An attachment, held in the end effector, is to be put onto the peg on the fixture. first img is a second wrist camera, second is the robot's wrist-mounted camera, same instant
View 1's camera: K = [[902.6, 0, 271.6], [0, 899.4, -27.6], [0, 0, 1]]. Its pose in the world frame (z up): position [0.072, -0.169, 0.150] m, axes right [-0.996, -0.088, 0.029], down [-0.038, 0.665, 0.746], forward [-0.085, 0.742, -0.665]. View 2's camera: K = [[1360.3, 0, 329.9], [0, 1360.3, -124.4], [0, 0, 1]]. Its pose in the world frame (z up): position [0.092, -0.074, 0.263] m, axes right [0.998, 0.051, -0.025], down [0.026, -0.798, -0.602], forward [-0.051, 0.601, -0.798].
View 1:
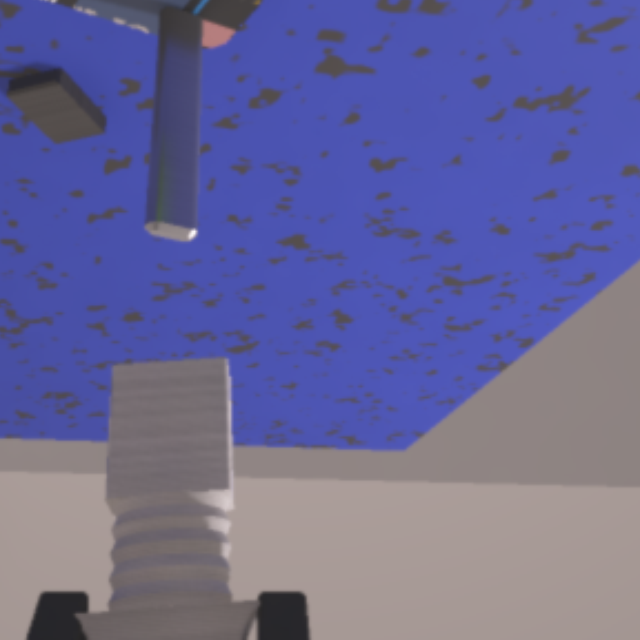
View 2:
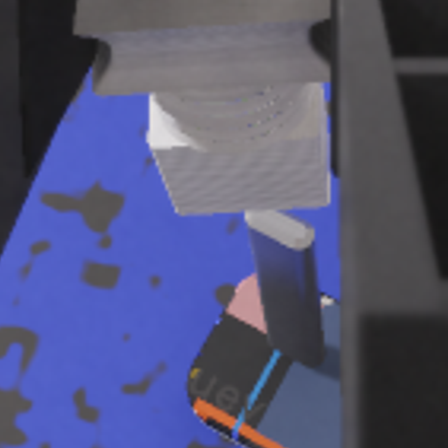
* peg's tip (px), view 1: [170, 235]
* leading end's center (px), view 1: [172, 373]
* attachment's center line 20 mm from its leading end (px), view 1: [171, 495]
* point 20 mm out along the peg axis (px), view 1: [166, 333]
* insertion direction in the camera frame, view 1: [-0.03, -0.75, 0.67]
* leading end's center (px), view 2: [252, 163]
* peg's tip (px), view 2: [279, 221]
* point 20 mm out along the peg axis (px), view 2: [271, 164]
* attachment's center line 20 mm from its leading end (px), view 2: [235, 95]
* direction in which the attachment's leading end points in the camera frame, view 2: [0.06, 0.58, 0.81]
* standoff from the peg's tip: 0.029 m
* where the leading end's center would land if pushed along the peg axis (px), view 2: [266, 245]
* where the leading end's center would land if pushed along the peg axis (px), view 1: [179, 227]
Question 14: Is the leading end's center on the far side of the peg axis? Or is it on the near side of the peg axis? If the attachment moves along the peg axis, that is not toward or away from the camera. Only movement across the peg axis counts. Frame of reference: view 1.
near side
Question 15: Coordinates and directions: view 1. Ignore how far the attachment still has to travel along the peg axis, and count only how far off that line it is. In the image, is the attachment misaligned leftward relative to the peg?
No
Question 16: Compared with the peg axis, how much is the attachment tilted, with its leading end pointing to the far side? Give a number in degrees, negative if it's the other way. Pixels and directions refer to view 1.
1
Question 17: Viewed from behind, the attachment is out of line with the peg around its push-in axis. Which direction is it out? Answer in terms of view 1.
Counterclockwise
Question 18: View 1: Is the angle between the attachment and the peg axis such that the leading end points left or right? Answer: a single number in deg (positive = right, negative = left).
-2
